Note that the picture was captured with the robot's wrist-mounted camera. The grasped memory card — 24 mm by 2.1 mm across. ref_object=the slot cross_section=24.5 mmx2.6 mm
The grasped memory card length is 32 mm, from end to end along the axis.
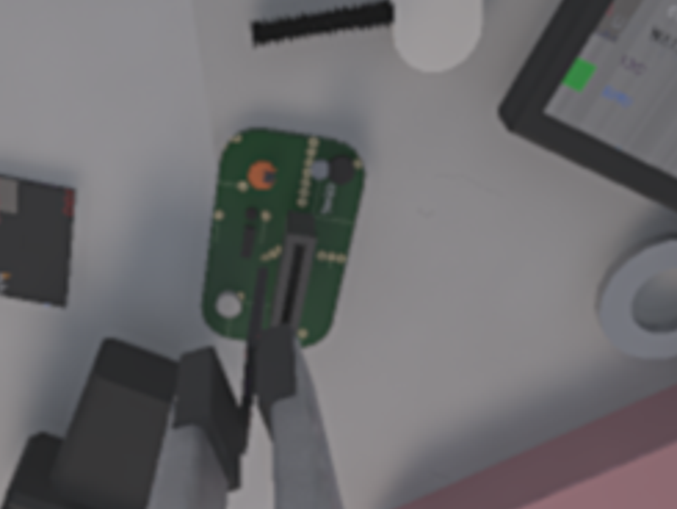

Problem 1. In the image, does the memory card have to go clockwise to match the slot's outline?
Yes.
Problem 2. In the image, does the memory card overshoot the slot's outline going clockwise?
No.
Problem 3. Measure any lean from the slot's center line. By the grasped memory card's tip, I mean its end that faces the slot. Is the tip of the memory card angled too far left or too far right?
Too far right
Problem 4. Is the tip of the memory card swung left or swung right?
It's swung right.
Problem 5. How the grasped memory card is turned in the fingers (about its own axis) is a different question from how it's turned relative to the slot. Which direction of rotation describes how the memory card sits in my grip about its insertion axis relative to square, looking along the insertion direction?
Clockwise
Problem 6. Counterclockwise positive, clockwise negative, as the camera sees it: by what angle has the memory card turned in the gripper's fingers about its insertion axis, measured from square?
-23°
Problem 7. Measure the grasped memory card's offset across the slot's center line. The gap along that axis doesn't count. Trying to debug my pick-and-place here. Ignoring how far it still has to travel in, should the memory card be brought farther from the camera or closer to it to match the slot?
Farther
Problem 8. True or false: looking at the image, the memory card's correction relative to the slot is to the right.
True
